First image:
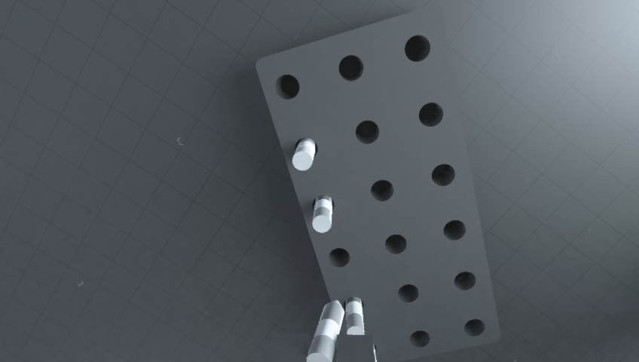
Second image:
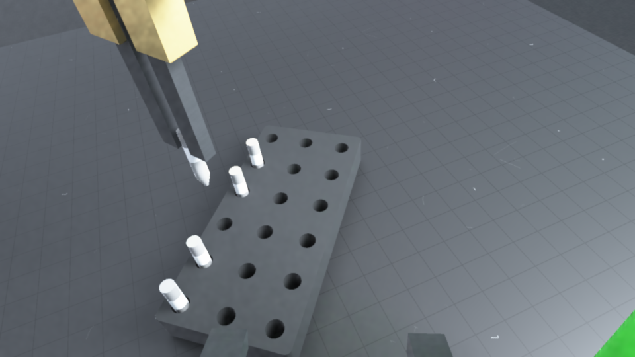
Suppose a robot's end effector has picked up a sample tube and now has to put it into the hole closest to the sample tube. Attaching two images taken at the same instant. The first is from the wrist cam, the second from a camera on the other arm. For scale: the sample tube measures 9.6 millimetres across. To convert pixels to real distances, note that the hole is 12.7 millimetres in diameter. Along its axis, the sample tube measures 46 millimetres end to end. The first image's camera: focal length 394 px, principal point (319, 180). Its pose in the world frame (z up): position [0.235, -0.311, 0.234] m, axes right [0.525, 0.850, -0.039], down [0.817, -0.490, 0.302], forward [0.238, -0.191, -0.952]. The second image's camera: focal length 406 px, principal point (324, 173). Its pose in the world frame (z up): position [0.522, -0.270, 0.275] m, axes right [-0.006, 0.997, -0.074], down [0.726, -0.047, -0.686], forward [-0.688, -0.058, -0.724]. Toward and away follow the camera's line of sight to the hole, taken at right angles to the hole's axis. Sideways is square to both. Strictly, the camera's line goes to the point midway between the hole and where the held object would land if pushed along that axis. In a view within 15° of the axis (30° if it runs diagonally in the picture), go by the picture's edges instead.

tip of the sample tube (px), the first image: (336, 302)
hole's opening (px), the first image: (339, 257)
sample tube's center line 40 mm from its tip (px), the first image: (320, 354)
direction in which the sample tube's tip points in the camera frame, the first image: [0.19, -0.21, 0.96]
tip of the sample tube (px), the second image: (206, 184)
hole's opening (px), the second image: (224, 223)
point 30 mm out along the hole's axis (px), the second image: (214, 199)
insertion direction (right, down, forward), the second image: [0.07, 0.69, 0.72]
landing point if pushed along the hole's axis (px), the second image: (223, 222)
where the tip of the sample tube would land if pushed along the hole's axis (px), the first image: (336, 257)
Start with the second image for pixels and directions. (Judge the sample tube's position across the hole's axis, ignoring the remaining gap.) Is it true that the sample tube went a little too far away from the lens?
Yes
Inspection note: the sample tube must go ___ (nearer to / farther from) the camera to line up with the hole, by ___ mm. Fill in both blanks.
Nearer to, 1.6 mm
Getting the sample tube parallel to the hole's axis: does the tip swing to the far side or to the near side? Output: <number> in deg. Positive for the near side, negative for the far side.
-10.3
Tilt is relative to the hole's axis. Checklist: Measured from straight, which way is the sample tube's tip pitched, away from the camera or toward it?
The tip is pitched 10.3° toward the camera.
